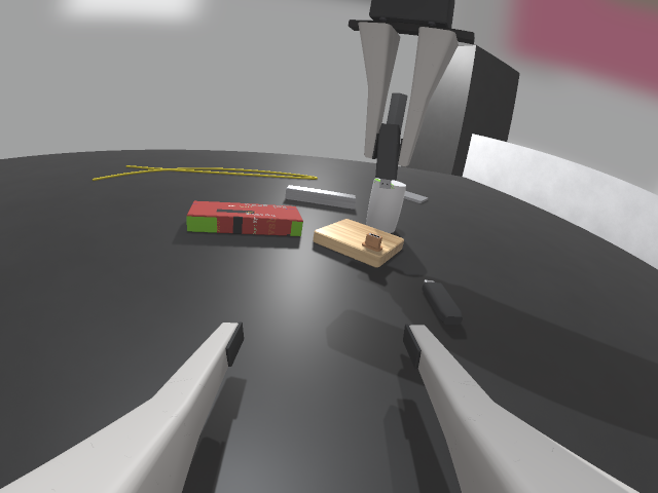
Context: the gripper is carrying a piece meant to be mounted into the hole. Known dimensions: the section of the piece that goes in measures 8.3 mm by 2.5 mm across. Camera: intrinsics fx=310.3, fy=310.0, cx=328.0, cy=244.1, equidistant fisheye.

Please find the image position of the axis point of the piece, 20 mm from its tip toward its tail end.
[387, 160]
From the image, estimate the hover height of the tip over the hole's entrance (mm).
37.3
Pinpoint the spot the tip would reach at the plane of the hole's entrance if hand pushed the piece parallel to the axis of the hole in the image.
[374, 235]
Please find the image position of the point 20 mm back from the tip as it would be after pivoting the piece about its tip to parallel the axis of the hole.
[390, 161]
